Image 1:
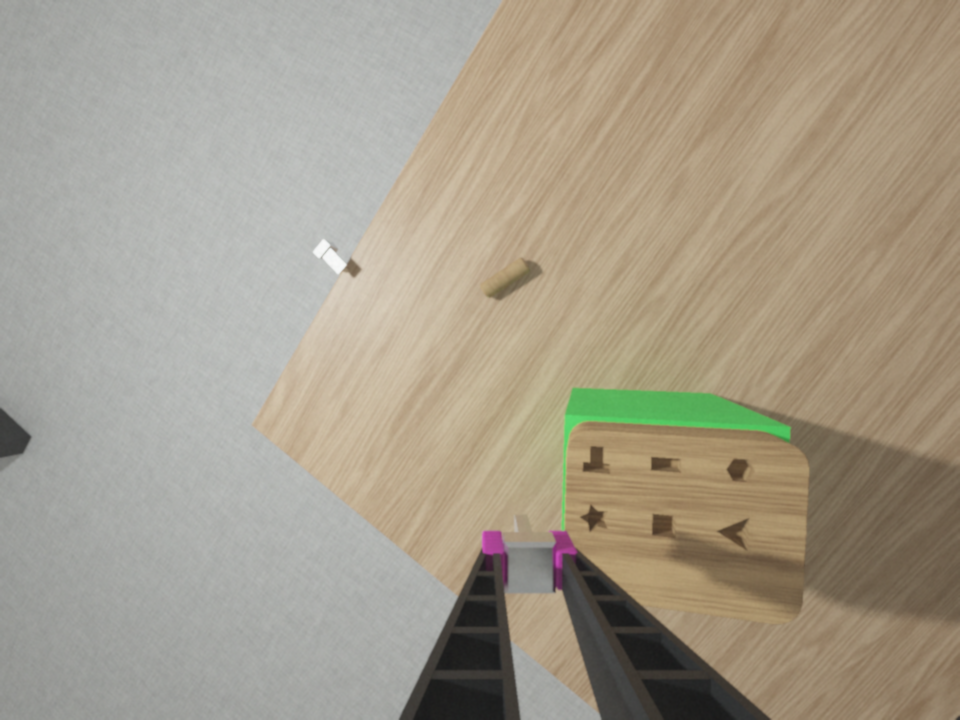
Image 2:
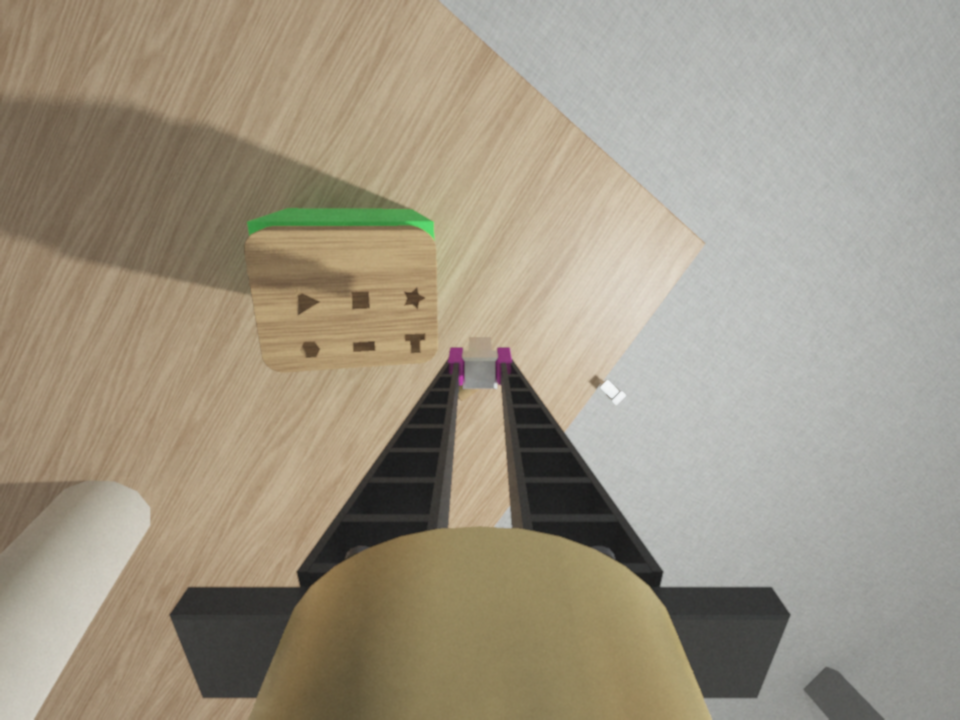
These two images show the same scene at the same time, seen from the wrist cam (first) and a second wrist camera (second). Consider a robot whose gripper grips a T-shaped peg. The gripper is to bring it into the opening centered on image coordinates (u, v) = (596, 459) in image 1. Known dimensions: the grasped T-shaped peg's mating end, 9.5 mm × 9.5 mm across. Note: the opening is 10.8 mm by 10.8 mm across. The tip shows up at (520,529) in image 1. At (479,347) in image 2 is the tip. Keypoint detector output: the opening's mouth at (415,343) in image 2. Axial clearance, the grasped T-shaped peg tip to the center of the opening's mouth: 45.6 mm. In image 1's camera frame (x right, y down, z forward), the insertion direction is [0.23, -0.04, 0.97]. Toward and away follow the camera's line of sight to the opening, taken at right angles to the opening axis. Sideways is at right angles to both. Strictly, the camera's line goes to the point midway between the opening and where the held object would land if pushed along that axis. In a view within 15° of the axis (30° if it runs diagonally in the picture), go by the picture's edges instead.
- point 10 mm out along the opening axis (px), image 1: (597,466)
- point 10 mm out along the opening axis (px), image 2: (417,349)
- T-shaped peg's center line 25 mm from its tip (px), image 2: (479,371)
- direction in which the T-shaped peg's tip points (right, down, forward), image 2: [0.00, -0.41, 0.91]
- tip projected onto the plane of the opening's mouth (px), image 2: (460,318)
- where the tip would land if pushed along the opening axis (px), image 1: (536,484)
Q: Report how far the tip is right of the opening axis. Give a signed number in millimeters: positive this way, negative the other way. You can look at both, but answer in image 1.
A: -22.3
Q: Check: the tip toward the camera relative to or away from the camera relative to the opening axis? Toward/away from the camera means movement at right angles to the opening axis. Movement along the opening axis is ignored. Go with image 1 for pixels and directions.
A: away
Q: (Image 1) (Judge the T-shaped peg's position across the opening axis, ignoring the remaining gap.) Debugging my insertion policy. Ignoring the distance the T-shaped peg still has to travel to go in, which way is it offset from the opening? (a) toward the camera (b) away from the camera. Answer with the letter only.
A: b
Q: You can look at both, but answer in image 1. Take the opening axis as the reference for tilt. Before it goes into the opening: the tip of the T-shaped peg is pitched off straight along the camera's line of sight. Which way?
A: Away from the lens
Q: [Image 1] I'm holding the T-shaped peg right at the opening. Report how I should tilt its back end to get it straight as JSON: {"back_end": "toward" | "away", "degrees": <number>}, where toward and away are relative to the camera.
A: {"back_end": "away", "degrees": 4}
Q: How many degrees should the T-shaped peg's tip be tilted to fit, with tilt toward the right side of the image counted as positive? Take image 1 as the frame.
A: 13°
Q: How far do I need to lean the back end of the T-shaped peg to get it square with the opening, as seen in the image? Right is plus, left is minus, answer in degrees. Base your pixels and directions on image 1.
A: -13°
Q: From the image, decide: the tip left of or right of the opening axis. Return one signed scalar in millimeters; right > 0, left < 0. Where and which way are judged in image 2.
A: 27.0
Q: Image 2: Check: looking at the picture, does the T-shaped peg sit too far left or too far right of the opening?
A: Too far right
